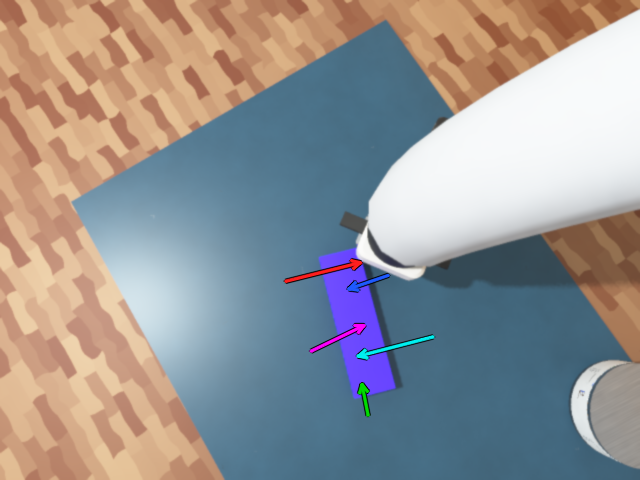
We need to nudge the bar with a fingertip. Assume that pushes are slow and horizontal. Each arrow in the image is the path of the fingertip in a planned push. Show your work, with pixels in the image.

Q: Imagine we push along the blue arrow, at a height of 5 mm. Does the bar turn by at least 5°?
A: Center of mass: (355, 321)
Path: (388, 275) to (349, 288)
Looking along the push, its line passes 30 mm right of the center of mass.
Pushing on the right turns it counterclockwise.
Answer: Yes.
